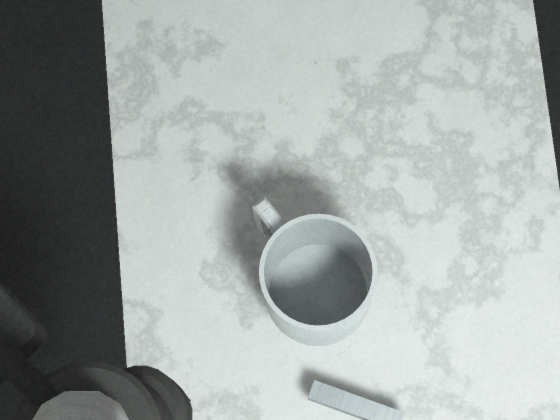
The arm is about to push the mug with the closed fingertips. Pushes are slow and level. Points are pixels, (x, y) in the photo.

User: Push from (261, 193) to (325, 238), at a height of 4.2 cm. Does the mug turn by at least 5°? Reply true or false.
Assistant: true
